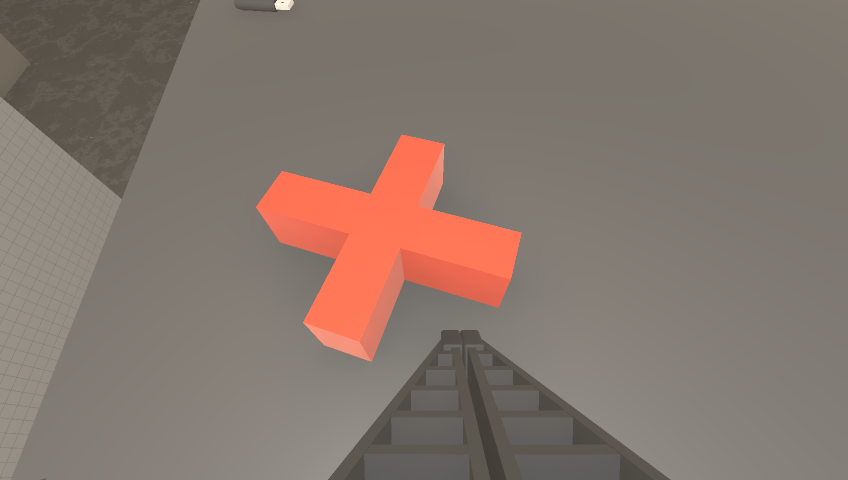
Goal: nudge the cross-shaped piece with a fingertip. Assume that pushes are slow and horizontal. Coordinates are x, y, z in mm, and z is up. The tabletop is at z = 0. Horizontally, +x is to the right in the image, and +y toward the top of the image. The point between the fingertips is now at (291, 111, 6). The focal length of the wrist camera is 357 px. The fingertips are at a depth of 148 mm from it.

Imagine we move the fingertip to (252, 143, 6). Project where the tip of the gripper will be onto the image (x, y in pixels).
(371, 283)

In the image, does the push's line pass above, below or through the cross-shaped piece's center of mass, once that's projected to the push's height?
Below it

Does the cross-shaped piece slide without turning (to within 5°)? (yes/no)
no

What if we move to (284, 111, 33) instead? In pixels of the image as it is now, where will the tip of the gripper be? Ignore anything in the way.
(443, 333)
